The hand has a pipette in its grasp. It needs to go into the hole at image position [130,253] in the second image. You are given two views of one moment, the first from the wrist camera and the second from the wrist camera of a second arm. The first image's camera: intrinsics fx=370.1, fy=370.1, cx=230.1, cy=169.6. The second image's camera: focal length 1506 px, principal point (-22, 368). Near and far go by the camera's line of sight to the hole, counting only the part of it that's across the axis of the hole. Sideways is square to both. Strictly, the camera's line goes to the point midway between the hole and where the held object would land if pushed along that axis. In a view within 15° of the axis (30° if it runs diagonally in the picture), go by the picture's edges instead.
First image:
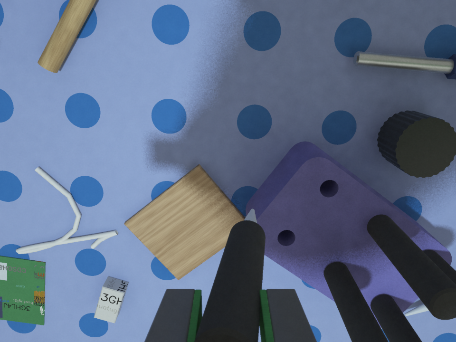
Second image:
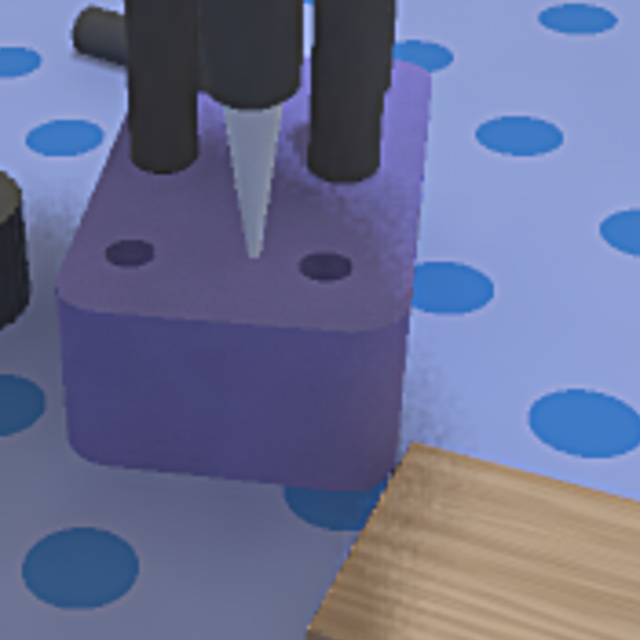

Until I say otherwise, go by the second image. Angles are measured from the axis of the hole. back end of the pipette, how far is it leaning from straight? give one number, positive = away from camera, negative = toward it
-8°
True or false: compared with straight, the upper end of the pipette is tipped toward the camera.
True
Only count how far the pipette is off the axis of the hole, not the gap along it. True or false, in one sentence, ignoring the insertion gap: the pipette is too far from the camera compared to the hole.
False, it is not too far from the camera.
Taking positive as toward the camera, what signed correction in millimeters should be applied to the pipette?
-38 mm
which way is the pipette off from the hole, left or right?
right
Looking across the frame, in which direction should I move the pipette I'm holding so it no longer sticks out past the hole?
To the left.
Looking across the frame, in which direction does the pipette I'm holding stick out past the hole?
To the right.
